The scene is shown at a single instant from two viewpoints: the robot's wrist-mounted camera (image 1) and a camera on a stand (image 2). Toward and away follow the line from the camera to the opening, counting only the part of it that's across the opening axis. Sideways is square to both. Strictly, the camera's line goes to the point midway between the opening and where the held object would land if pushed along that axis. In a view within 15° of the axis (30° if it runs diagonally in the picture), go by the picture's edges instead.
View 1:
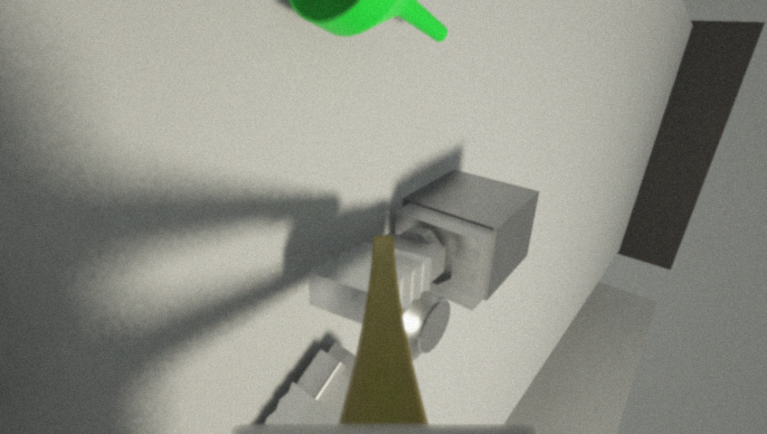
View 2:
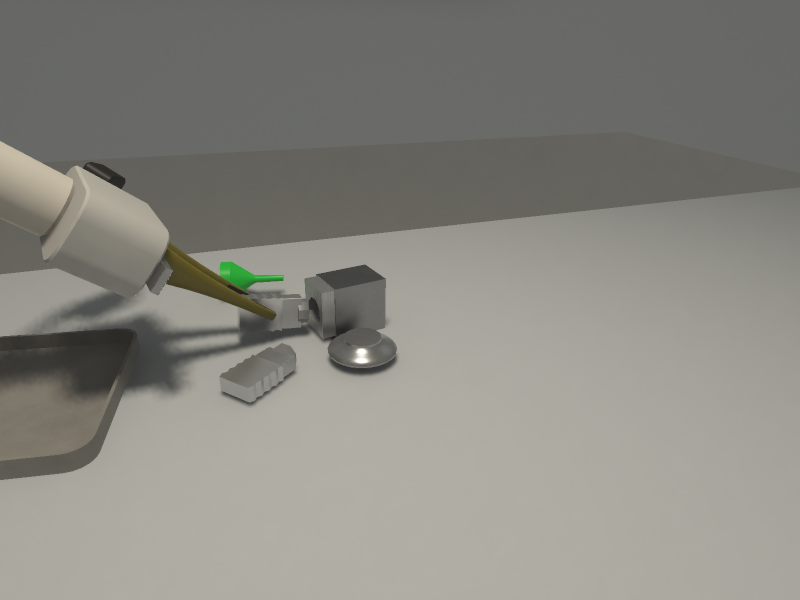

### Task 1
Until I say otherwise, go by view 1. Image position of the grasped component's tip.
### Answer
(421, 248)
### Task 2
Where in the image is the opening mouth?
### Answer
(430, 261)
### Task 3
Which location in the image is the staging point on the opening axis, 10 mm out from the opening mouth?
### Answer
(418, 270)
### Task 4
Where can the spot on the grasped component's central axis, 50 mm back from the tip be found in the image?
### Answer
(357, 289)
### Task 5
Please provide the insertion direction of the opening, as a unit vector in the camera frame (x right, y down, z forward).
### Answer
[0.62, -0.36, 0.69]
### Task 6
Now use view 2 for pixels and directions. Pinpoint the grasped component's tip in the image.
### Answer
(306, 310)
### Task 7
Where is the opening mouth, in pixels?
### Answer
(314, 310)
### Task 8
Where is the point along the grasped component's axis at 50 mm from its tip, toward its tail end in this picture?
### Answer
(249, 313)
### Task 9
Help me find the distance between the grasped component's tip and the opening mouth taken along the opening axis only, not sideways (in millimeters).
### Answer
3.9 mm
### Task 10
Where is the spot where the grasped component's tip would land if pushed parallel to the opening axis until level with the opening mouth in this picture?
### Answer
(310, 309)
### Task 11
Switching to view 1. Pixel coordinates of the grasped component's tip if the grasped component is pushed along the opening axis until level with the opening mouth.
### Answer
(426, 244)
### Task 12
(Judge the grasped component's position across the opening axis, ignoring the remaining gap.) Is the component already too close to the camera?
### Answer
Yes
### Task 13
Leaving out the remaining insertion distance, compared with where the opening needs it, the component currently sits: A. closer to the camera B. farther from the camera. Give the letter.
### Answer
A
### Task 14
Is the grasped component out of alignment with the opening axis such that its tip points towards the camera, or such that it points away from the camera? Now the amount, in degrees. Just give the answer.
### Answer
away, 12 degrees
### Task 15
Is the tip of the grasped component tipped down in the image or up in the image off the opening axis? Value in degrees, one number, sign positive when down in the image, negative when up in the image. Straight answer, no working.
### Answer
2
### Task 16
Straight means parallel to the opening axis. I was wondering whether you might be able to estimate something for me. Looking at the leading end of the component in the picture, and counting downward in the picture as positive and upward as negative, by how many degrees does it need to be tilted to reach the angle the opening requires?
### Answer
-2°
